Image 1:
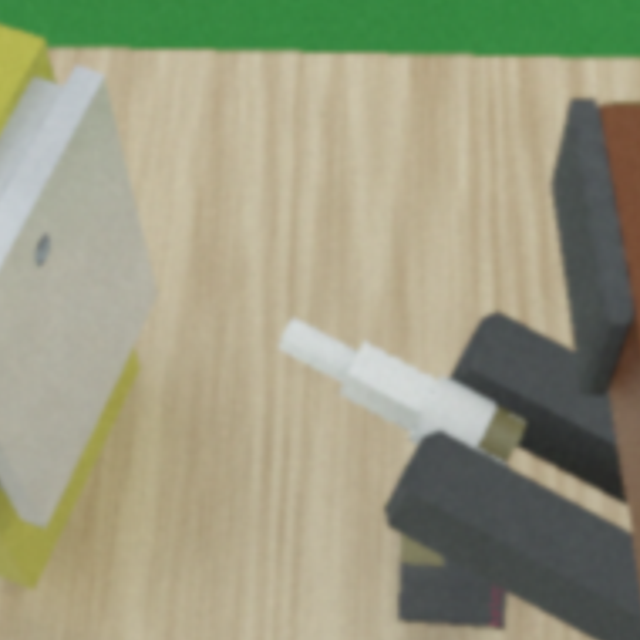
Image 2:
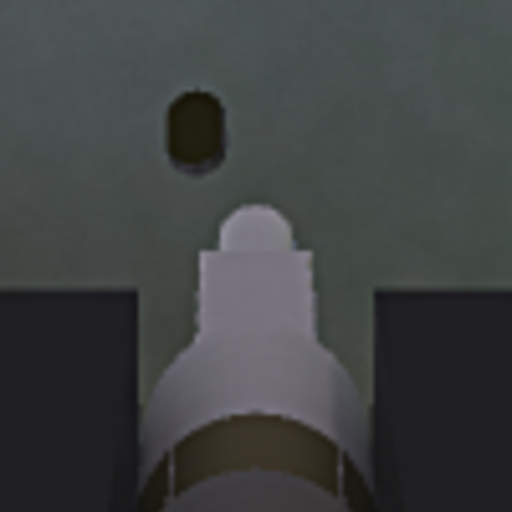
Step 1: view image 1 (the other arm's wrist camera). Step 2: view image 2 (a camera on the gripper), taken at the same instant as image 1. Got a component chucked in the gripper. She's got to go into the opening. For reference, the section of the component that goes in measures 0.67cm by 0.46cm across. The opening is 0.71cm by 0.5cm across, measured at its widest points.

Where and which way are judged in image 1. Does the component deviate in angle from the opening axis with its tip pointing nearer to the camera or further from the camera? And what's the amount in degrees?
6° nearer

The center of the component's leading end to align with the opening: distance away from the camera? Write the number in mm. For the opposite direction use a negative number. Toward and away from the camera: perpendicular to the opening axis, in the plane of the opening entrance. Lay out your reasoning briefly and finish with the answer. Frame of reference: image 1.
Tip at (286, 333), opening at (42, 250)
Gap along the axis ≈ 43.6 mm
Pushed straight in, it lands at (44, 246)
Its miss has a component of 0.6 px further from the camera
Scale that way ≈ 2.01 px/mm
Offset = 0.6 / 2.01 = 0.3 mm
Answer: -0.3

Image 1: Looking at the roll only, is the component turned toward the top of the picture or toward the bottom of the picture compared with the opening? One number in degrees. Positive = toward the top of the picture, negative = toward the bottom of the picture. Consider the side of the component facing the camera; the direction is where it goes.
1

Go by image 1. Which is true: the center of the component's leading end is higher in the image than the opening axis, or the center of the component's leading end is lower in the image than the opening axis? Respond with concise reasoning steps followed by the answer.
Tip at (286, 333), opening at (42, 250)
Gap along the axis ≈ 43.6 mm
Pushed straight in, it lands at (44, 246)
Its miss has a component of 4.0 px toward the top of the picture
Scale that way ≈ 6.05 px/mm
Offset = 4.0 / 6.05 = 0.7 mm
Answer: Higher
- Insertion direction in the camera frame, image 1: [-0.93, -0.30, 0.22]
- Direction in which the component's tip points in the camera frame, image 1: [-0.88, -0.45, 0.14]
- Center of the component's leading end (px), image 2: (256, 255)
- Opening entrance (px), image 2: (196, 133)
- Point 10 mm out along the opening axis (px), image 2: (205, 155)
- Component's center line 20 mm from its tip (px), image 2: (256, 399)
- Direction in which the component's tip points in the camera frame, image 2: [0.00, -0.21, 0.98]
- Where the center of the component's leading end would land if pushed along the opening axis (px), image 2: (205, 134)
